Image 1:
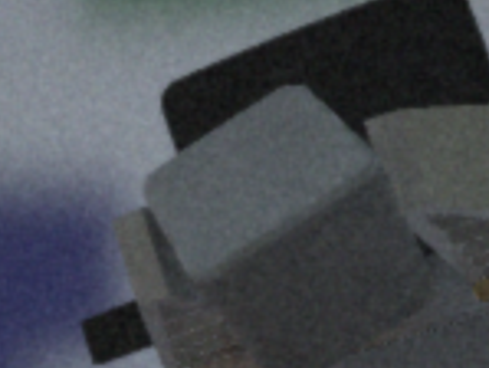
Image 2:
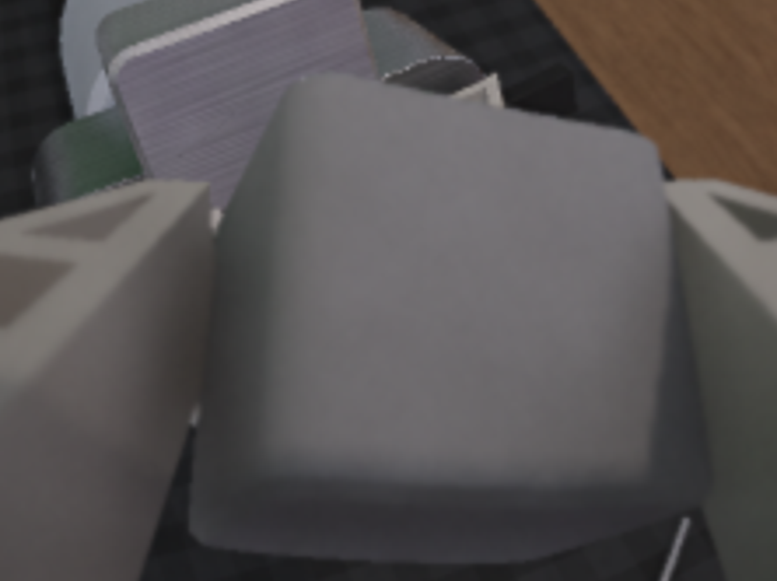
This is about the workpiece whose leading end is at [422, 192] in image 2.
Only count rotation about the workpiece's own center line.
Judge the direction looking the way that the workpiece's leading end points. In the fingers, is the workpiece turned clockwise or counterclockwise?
clockwise
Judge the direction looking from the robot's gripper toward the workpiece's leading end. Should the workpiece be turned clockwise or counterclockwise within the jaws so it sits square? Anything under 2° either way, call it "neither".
counterclockwise
